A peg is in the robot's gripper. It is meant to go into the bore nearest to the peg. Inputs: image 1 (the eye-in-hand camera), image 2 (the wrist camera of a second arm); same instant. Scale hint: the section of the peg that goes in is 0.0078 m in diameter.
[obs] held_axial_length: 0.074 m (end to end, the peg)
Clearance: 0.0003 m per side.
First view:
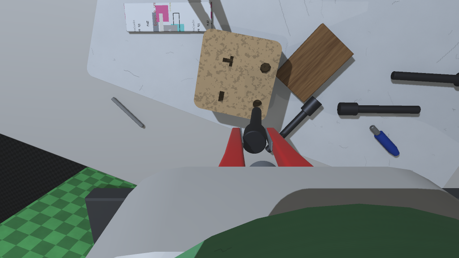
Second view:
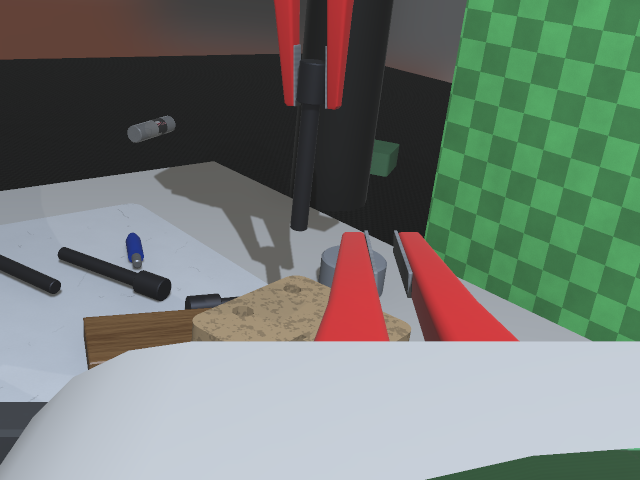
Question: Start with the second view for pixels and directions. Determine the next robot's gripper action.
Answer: It's lined up and straight, so slide it straight in.
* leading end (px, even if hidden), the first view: (256, 111)
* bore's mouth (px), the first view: (257, 104)
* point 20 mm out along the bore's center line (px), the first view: (256, 108)
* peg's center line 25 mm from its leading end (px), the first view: (255, 119)
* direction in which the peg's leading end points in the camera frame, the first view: [0.12, -0.29, 0.95]
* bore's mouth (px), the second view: (292, 289)
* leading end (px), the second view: (298, 228)
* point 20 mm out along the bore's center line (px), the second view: (296, 250)
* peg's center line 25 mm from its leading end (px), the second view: (304, 175)
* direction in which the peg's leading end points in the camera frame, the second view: [-0.10, 0.92, 0.37]
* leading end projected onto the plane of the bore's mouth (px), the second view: (292, 289)
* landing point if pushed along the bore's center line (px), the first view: (257, 104)
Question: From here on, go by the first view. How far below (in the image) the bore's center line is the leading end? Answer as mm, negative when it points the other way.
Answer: 0.0
